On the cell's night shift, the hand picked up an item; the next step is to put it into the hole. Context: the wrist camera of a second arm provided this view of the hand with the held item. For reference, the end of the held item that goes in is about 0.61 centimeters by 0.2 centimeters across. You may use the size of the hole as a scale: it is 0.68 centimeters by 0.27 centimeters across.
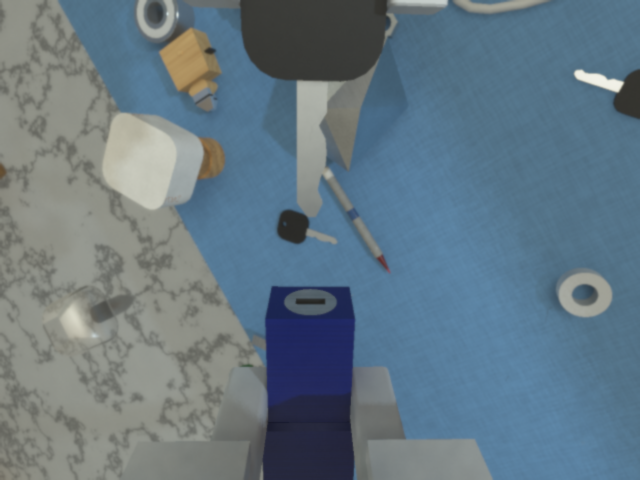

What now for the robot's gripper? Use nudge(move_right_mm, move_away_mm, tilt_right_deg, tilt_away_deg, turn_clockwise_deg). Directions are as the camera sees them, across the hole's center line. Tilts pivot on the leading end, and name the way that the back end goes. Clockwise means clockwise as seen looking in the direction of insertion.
nudge(0.0, 0.0, 0, 0, 0)
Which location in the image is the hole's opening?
[310, 301]
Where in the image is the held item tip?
[311, 215]
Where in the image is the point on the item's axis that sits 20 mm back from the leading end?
[312, 118]
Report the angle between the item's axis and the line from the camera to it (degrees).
73
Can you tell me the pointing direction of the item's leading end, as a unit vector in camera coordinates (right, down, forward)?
[-0.02, 0.94, 0.34]
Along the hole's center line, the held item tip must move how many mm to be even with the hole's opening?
20.8 mm
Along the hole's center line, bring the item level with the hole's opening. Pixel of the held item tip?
[310, 301]
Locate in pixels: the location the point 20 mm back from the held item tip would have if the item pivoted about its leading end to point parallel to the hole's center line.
[312, 118]
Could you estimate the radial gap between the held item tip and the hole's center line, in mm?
0.0
